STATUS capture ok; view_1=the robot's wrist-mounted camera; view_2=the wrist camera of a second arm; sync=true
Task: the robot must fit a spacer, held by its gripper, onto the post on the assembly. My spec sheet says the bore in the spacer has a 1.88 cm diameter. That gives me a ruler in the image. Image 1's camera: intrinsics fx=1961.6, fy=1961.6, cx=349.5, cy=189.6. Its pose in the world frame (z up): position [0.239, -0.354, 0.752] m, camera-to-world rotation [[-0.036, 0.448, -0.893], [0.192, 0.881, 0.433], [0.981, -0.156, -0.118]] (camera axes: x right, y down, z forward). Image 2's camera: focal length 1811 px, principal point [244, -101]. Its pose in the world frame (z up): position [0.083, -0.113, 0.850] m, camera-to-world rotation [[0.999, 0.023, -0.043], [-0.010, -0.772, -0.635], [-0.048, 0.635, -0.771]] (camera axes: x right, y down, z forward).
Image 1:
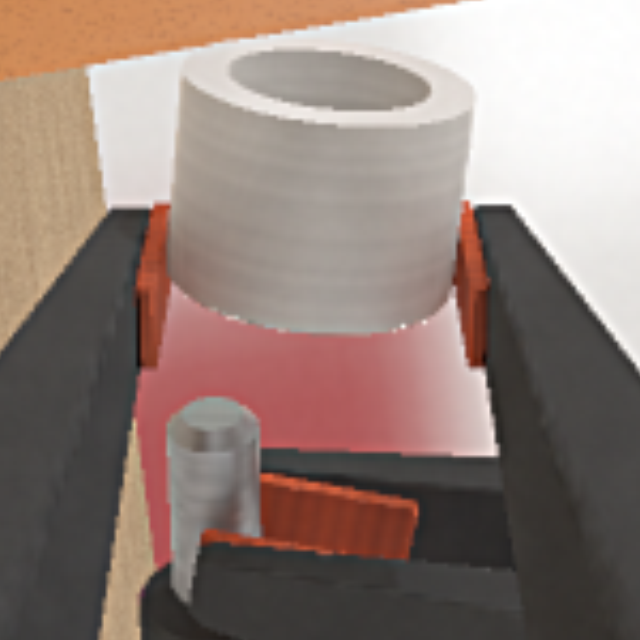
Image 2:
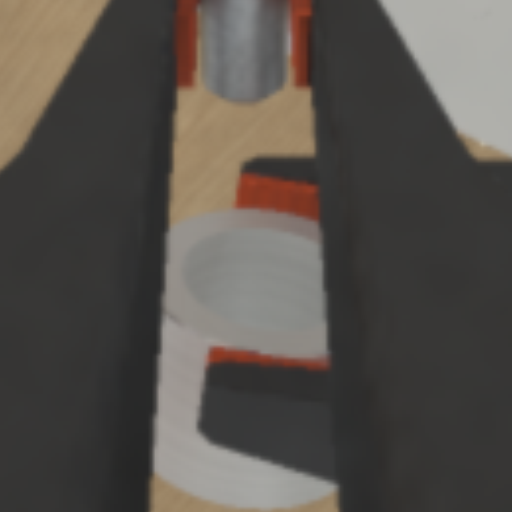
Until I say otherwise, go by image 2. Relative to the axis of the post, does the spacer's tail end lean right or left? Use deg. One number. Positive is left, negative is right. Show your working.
Leading end at [268, 277]
10 mm back along its center line: [256, 353]
If it were straight, that would be at [267, 348]
The difference has a component of 11.7 px left
At about 9.12 px/mm, that's 11.7 / 9.12 = 1.3 mm
Its tail end leans asin(1.3 / 10) = 7° that way, so its leading end points right
=> 7
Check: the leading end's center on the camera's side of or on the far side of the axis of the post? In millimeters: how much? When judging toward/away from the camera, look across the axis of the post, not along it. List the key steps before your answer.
Image 2: leading end at [268, 277], post at [244, 88]
Image 1: leading end at [308, 277], post at [212, 413]
Let g be the gap along the axis, d the offset away from image 2's camera, and s the offset to the right in image 2
s ≈ 2.7 mm
In image 2 it looks 20.1 mm out along the axis: 0.83 g - 0.56 d = 20.1
In image 1 it looks 9.4 mm across the axis (right is positive): -0.99 d - 0.16 s = 9.4
Solving: g = 17.5 mm, d = -9.9 mm
=> Camera's side, 9.9 mm
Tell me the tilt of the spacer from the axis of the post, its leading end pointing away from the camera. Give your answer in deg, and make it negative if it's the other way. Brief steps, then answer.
Leading end at [268, 277]
10 mm back along its center line: [256, 353]
If it were straight, that would be at [267, 348]
The difference has a component of 5.9 px towards the camera
At about 6.31 px/mm, that's 5.9 / 6.31 = 0.9 mm
Its tail end leans asin(0.9 / 10) = 5° that way, so its leading end points away from the camera
=> 5
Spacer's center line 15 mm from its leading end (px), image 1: [324, 126]
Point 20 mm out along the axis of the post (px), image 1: [206, 236]
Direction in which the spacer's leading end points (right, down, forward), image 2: [0.13, -0.91, -0.38]
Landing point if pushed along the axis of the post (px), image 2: [269, 143]
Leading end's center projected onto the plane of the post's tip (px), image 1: [309, 432]
